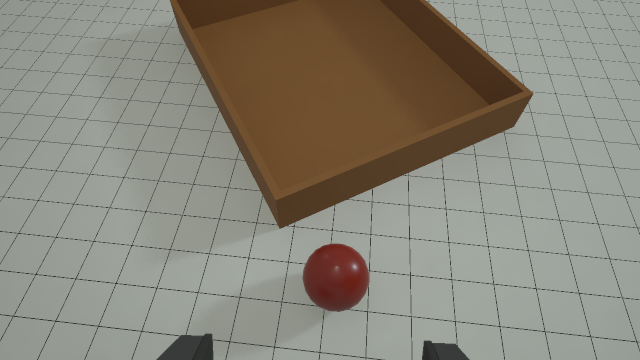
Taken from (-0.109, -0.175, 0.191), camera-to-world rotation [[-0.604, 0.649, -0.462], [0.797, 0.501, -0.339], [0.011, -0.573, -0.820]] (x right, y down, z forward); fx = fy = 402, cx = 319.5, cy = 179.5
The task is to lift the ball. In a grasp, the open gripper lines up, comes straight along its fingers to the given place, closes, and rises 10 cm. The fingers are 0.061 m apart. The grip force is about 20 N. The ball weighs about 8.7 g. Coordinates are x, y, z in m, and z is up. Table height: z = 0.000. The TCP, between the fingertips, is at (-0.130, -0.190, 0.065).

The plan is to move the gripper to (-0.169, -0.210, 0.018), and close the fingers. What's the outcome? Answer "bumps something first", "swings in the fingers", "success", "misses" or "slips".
success

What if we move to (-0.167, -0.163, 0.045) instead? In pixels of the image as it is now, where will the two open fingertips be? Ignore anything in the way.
(355, 325) and (528, 331)

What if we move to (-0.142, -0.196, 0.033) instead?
(242, 333) and (403, 338)

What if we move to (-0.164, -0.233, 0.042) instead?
(210, 228) and (358, 232)

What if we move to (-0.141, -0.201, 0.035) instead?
(229, 325) and (391, 330)
